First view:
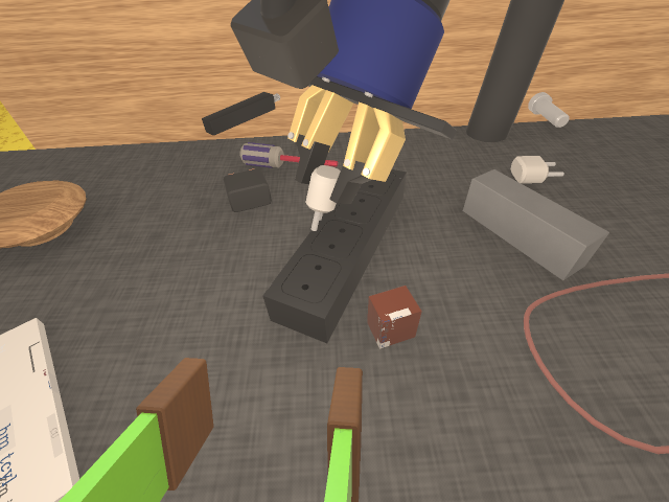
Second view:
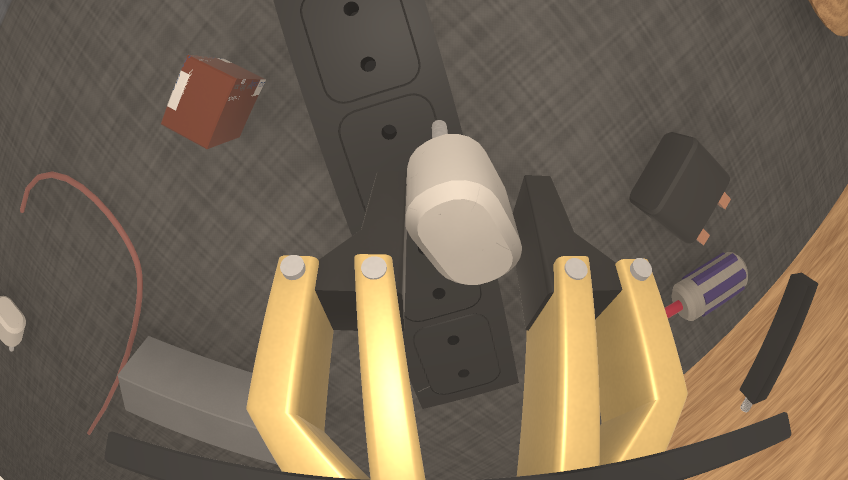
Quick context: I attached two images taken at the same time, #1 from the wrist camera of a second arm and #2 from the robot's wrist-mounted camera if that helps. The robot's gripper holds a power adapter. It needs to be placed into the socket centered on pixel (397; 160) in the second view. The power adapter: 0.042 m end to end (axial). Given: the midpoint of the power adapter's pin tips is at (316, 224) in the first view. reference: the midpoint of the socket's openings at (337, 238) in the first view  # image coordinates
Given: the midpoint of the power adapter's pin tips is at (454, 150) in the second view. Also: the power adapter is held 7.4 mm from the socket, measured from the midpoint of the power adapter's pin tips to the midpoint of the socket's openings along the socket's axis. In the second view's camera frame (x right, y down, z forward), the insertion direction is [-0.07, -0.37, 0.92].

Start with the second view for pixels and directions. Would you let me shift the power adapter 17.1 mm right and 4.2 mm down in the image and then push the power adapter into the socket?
Not yet. That move goes the wrong way. Swing the power adapter's back end 3° right and 20° up in the image, pivoting on its tip. Turn it 15° clockwise, as seen from its back end. Move the power adapter 17.1 mm left and 4.2 mm down in the image. Then guide it straight in.

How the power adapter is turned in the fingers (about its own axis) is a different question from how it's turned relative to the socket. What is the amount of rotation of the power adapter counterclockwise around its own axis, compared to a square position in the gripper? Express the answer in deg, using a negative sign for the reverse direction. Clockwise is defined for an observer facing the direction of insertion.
31
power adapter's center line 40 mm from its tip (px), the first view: (327, 175)
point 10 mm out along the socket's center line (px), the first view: (336, 228)
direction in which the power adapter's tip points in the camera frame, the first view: [-0.23, 0.83, 0.51]
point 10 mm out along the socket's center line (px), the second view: (397, 166)
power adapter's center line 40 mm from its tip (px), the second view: (466, 239)
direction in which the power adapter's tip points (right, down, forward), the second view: [-0.01, -0.67, 0.74]
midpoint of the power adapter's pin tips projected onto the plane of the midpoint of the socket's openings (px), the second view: (450, 146)
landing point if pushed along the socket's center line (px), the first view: (316, 231)
